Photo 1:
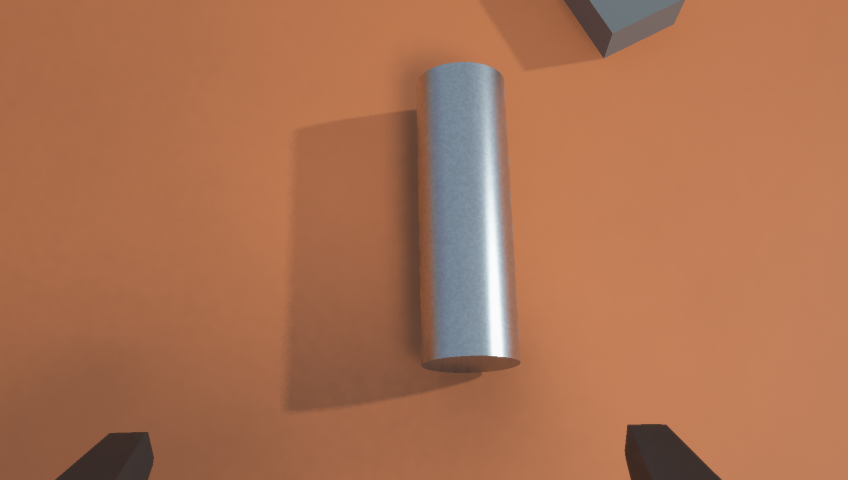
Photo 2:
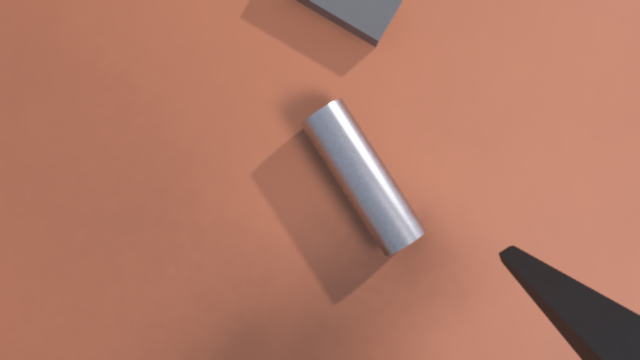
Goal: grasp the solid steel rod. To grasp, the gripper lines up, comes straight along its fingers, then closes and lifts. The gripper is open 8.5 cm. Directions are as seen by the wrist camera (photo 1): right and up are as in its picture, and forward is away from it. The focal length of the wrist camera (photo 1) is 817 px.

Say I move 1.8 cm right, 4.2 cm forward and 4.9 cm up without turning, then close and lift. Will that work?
No

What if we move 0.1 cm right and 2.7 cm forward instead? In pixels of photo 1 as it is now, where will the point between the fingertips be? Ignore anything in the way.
(395, 410)

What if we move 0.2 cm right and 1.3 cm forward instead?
(401, 424)

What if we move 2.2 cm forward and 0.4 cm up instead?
(392, 394)
